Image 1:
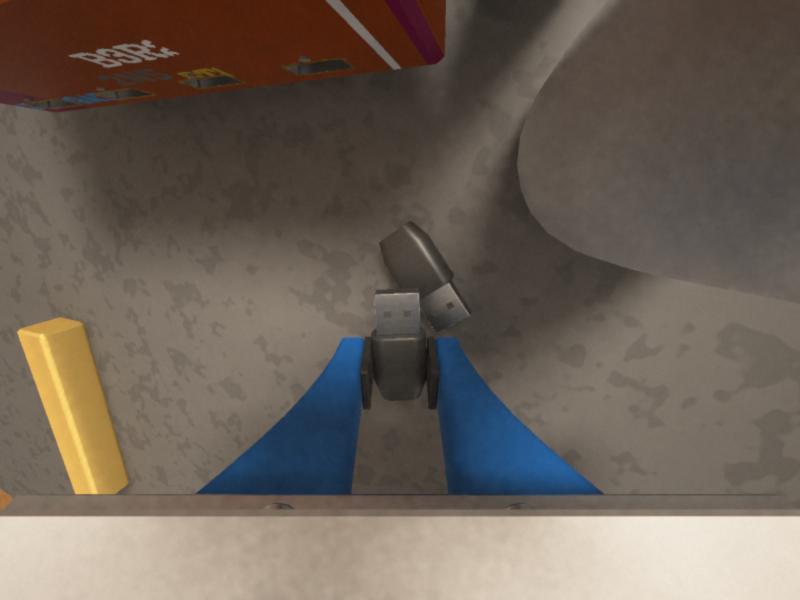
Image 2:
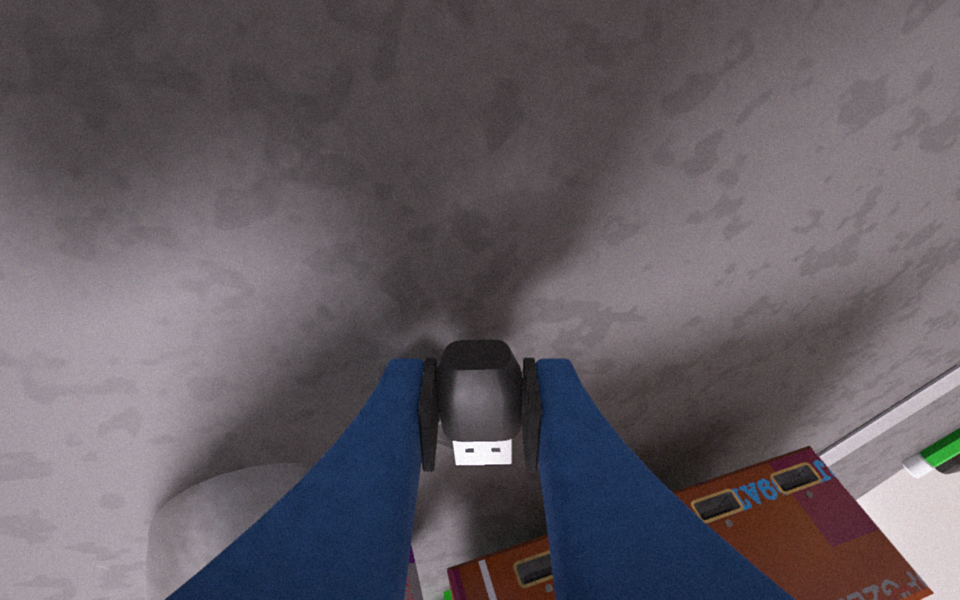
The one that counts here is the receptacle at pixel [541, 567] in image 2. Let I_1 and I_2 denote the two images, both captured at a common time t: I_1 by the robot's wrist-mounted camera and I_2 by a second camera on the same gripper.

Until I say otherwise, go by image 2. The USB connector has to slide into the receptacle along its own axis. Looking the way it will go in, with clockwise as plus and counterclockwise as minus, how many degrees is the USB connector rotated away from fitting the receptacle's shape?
+18°
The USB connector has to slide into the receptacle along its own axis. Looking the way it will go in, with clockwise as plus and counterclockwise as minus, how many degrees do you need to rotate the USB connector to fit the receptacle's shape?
-18°
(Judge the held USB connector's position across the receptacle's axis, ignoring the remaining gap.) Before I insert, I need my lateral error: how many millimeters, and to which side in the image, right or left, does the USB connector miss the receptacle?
15.7 mm, left
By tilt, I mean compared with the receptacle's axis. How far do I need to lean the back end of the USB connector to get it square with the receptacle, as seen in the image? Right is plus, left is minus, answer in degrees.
2°
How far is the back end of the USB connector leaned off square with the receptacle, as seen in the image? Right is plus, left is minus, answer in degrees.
-2°
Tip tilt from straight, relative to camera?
2° toward the camera.
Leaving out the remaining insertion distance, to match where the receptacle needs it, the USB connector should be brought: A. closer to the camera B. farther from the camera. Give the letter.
A
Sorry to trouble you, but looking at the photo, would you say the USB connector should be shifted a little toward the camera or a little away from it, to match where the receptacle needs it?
toward
